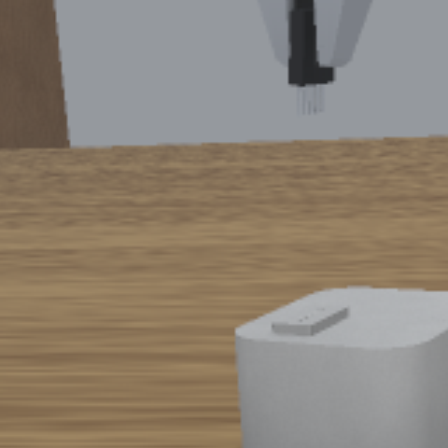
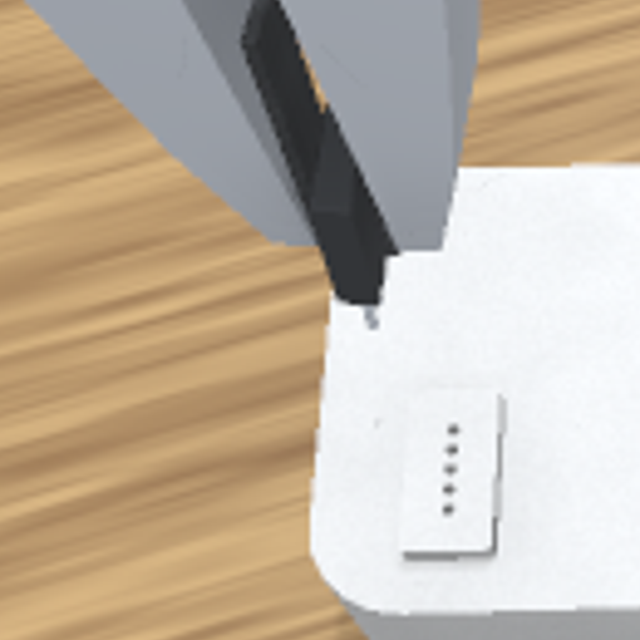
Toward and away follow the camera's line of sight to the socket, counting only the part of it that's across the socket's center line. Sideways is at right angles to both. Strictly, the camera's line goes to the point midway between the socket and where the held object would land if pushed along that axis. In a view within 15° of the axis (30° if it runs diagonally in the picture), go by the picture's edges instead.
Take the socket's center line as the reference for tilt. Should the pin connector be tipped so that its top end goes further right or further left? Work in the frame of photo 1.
left
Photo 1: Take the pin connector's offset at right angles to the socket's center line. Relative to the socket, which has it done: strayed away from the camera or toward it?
toward
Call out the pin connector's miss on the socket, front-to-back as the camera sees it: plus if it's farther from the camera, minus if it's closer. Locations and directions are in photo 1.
-3.5 mm
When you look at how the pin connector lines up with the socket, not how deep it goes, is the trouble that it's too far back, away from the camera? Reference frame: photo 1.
No
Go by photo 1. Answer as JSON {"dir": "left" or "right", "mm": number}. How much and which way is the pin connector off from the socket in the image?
{"dir": "right", "mm": 2.4}
